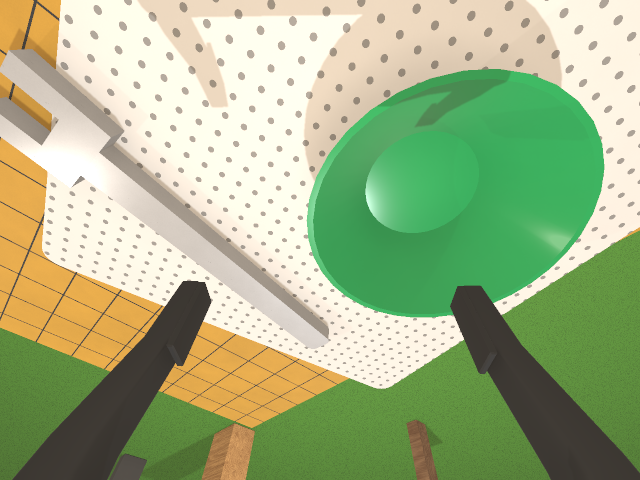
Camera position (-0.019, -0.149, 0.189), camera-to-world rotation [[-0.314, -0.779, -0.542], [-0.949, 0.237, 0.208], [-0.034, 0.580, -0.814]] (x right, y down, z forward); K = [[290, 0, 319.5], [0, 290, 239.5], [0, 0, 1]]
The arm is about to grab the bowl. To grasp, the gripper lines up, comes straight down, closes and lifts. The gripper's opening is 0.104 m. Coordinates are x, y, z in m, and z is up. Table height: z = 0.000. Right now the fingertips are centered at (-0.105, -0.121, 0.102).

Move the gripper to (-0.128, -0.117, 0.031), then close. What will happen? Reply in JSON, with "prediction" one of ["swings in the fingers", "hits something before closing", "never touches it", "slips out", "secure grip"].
{"prediction": "swings in the fingers"}
